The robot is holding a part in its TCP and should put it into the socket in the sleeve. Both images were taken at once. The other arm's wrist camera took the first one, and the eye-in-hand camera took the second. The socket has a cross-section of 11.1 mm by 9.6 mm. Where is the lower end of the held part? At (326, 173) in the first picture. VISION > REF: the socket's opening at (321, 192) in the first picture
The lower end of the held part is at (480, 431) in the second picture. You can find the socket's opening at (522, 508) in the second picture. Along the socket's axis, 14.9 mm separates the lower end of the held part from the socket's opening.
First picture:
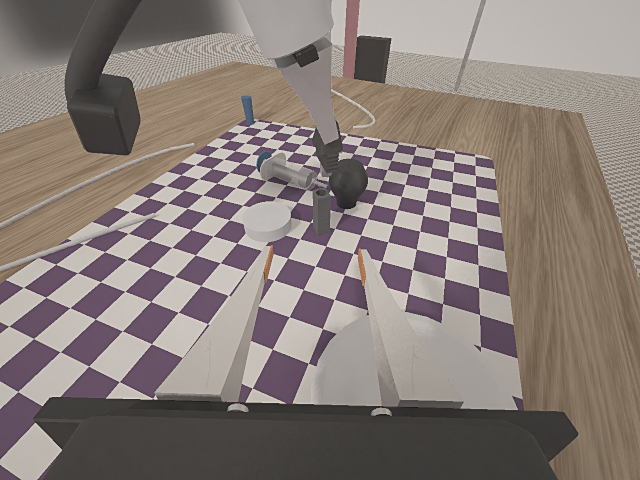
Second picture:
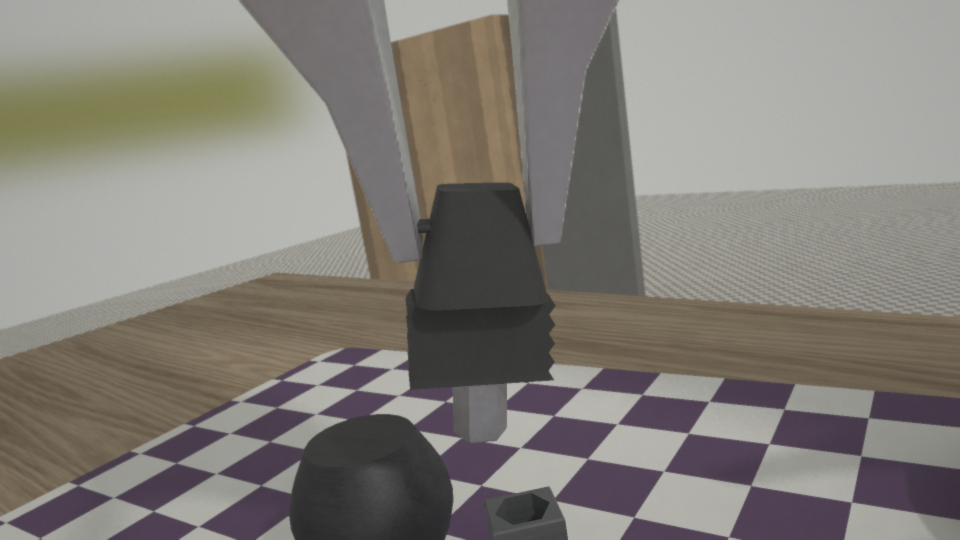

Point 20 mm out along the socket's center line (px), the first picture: (321, 172)
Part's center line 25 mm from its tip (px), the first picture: (327, 148)
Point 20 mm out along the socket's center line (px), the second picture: (507, 414)
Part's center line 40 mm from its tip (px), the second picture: (477, 232)
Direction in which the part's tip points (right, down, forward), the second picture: [0.01, 0.97, 0.24]
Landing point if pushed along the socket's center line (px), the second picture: (491, 498)
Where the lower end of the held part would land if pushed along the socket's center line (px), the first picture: (325, 188)
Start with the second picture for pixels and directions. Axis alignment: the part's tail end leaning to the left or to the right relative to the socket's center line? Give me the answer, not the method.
Right
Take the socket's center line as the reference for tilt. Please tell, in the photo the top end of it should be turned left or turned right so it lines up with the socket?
left
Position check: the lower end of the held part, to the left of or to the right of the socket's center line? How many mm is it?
Left, 6 mm
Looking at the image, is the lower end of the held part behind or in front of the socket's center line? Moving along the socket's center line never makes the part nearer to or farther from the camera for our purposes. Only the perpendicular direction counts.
Behind
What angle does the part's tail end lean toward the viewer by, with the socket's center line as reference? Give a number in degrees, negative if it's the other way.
1.2
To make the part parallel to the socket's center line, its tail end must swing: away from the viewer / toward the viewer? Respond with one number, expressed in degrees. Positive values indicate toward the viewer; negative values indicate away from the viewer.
-1.2
